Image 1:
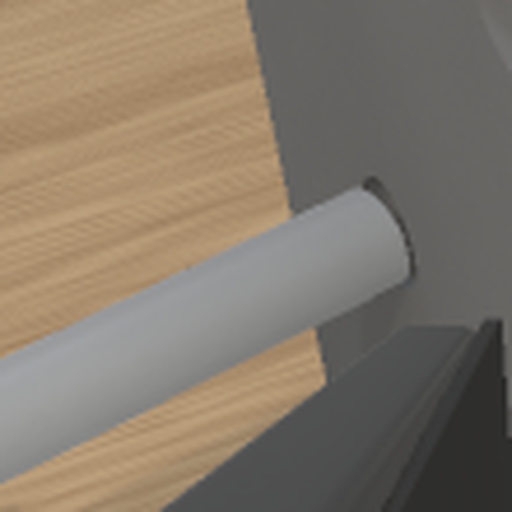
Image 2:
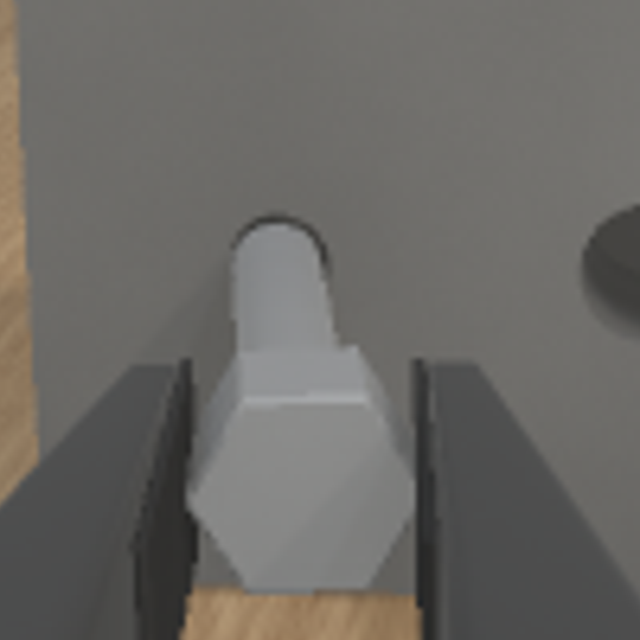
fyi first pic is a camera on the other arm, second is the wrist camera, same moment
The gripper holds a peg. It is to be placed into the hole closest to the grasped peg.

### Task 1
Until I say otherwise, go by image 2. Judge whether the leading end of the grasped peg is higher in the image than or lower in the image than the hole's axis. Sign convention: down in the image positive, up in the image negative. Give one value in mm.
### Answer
0
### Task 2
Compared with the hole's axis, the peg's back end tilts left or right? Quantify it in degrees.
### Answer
11.7° right
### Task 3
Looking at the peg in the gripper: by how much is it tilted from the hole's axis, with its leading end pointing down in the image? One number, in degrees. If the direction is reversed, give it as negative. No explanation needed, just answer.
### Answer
-1.6
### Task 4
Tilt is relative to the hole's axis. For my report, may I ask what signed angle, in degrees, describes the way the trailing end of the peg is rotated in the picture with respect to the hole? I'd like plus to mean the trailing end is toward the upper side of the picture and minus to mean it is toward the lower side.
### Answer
-1.6°
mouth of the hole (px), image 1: (389, 233)
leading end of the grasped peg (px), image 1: (377, 235)
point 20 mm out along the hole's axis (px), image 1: (172, 305)
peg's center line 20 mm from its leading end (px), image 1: (183, 331)
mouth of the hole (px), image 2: (279, 264)
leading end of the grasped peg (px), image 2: (276, 266)
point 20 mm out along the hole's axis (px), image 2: (244, 318)
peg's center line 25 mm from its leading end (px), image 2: (286, 343)
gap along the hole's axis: 1 mm
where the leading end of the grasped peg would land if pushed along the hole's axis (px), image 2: (278, 263)
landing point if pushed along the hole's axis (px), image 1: (388, 232)
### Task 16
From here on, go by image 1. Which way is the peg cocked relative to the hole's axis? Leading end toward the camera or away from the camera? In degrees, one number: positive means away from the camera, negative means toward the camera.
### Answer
9.5
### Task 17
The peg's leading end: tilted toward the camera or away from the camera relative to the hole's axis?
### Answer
away
